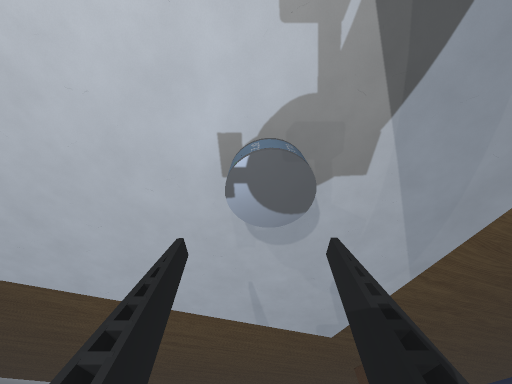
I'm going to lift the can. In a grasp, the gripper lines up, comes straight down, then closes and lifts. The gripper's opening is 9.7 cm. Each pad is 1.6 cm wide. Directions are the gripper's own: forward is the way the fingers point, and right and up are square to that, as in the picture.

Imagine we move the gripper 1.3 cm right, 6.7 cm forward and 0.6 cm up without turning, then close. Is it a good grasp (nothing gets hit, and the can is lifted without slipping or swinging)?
Yes.
